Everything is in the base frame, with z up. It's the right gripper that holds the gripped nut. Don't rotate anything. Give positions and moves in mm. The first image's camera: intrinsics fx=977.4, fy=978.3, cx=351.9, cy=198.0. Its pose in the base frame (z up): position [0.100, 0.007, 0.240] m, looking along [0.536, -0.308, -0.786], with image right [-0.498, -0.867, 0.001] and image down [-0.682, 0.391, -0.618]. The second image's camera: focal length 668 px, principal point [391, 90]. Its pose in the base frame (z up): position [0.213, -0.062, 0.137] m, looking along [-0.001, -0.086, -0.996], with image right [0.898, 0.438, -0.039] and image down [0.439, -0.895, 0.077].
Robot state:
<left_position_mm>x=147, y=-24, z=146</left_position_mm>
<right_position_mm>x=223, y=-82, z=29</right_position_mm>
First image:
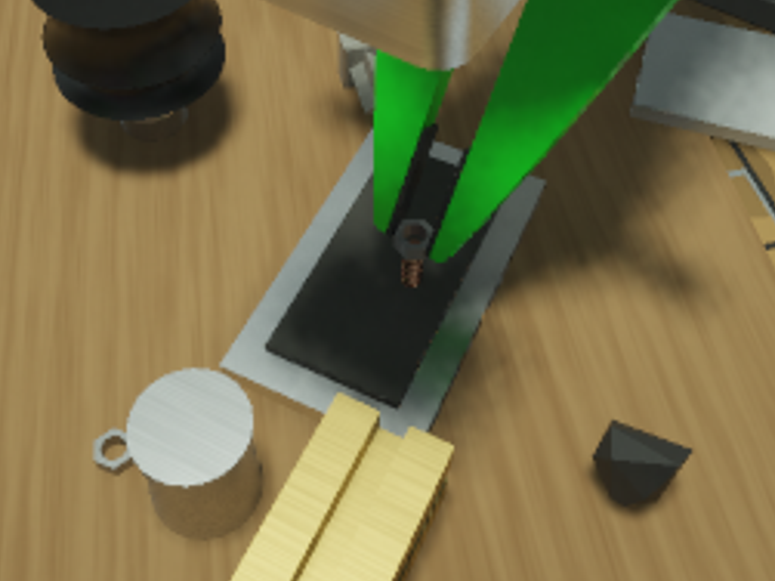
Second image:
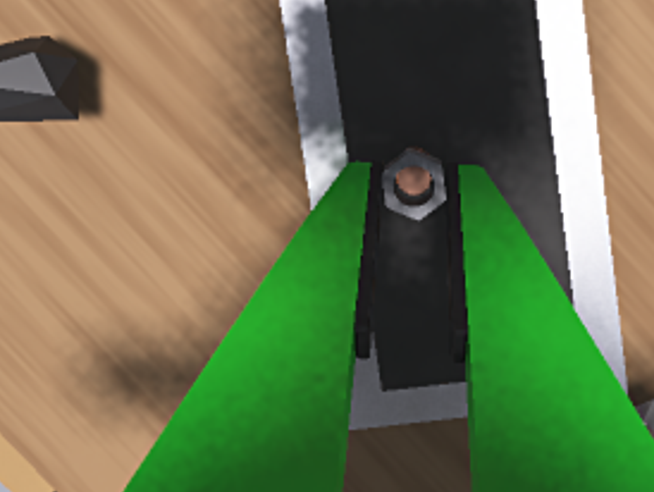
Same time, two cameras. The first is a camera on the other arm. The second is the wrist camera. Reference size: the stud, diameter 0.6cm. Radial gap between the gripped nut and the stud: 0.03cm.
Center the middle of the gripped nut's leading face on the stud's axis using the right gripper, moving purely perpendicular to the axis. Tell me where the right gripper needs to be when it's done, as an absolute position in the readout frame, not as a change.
x=223, y=-82, z=29

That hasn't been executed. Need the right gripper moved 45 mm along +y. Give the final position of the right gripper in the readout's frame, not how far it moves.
x=223, y=-37, z=29
